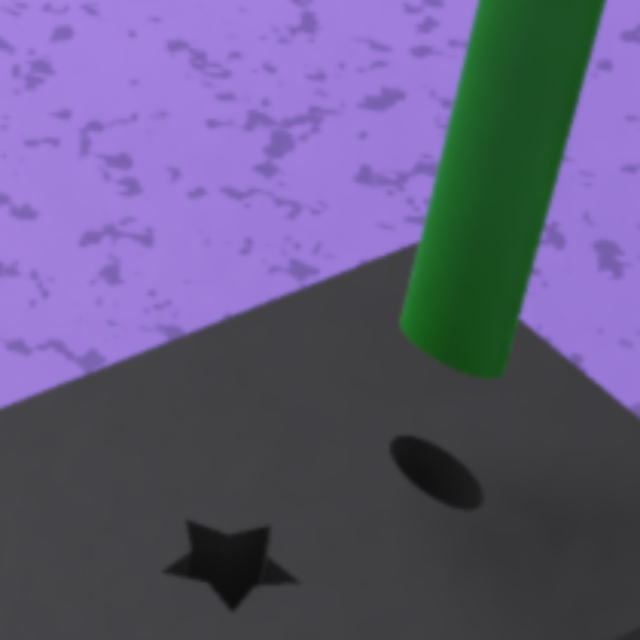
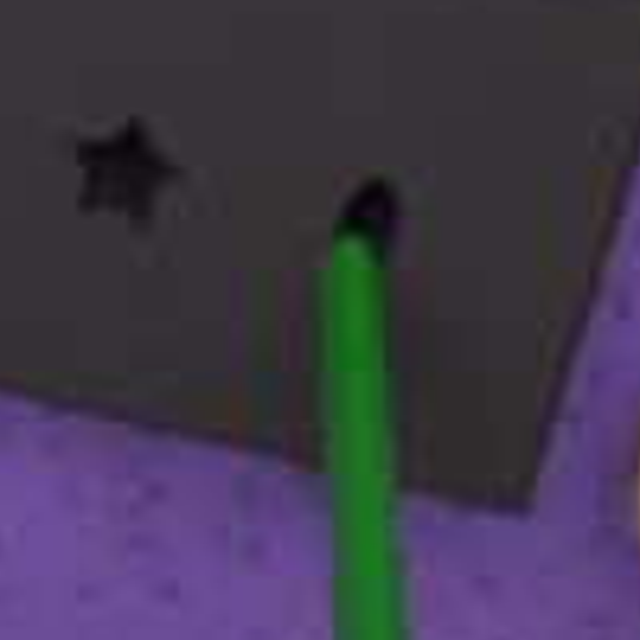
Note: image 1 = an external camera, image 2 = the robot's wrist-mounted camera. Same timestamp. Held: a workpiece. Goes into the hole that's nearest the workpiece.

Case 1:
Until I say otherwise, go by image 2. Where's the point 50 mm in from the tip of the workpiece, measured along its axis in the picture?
(365, 558)

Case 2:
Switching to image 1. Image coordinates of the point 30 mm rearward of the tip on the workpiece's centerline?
(524, 66)

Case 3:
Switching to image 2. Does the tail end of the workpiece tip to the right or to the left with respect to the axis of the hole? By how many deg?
0°

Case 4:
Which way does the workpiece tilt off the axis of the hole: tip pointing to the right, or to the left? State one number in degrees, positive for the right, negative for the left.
0

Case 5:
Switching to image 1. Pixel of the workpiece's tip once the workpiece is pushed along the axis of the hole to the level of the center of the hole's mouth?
(420, 480)

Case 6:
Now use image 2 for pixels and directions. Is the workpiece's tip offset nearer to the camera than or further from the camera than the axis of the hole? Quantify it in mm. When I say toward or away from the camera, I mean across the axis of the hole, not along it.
Nearer, 0.5 mm

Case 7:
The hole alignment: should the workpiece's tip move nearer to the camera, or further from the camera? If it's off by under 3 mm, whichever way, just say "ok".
ok

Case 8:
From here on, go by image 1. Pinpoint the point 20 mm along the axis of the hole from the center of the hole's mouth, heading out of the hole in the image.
(477, 301)

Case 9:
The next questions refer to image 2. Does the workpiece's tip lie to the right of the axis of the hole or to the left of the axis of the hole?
Left

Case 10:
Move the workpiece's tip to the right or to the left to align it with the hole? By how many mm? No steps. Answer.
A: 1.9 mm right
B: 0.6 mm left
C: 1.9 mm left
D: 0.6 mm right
A

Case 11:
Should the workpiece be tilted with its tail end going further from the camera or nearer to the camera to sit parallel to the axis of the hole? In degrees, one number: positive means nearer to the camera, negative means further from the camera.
1

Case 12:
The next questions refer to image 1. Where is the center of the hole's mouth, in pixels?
(436, 472)

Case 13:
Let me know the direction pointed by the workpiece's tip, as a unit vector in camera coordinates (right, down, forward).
[-0.03, 0.72, 0.69]

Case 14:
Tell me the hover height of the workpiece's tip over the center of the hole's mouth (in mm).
15.6 mm

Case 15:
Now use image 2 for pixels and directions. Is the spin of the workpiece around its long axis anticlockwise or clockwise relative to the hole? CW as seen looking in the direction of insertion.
Anticlockwise

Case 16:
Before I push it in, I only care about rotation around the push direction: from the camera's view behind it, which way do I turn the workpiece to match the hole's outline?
Clockwise

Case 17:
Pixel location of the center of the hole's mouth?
(366, 232)

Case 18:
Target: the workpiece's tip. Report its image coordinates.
(349, 290)

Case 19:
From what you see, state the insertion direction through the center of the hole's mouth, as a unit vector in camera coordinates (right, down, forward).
[0.06, -0.35, 0.93]

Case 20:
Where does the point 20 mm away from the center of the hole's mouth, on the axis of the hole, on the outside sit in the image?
(371, 313)

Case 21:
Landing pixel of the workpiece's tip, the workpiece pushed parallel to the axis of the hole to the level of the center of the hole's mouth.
(346, 228)

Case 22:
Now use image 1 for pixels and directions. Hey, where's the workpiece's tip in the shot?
(451, 348)

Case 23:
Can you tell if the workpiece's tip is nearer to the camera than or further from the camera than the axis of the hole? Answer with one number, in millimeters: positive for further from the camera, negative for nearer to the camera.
-1.5

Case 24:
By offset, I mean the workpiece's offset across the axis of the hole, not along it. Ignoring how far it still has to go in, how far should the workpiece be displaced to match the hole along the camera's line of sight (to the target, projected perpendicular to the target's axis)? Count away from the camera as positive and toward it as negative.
+1.5 mm
